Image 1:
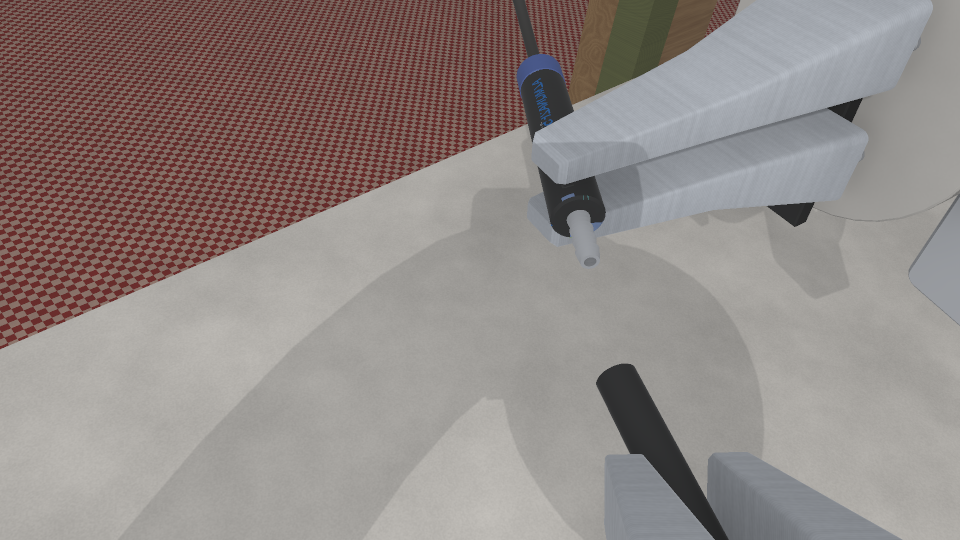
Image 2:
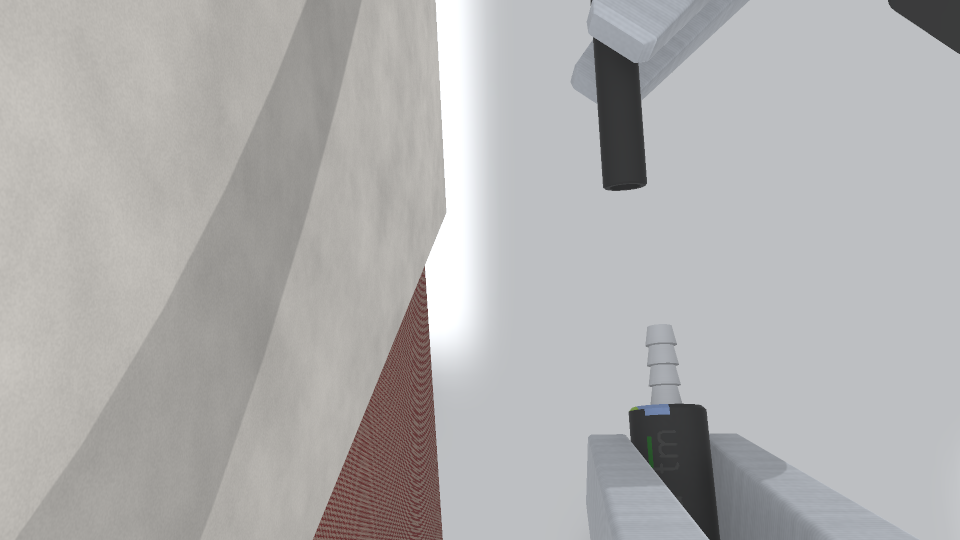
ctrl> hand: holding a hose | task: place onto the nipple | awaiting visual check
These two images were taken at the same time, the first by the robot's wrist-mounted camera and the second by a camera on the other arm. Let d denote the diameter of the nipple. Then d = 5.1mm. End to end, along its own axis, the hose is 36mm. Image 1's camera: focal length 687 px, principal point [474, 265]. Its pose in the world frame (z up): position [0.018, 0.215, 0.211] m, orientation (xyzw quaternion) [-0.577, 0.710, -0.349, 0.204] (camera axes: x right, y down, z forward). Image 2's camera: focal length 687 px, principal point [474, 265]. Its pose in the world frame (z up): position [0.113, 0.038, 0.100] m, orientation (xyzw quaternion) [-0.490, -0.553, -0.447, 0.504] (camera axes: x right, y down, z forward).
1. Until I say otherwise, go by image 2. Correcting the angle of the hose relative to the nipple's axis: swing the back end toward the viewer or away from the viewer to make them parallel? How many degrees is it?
13° away

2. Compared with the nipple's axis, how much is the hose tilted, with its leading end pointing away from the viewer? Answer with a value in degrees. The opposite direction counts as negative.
13

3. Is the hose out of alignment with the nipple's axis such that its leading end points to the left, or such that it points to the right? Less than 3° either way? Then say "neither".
neither

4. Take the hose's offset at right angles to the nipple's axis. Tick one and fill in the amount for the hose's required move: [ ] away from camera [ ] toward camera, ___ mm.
Away from camera, 1.2 mm

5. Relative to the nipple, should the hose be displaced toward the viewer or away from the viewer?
Away from the viewer
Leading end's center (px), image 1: [615, 375]
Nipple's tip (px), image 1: [590, 261]
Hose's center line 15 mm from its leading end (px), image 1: [652, 448]
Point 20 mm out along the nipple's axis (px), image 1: [611, 338]
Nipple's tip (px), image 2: [659, 326]
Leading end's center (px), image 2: [625, 187]
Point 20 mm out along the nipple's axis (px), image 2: [649, 215]
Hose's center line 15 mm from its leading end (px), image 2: [619, 104]
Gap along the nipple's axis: 25.3 mm
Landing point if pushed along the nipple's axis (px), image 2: [636, 326]
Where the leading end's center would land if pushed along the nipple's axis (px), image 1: [588, 275]

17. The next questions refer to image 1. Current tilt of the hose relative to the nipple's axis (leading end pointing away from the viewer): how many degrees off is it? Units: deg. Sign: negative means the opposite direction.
-7
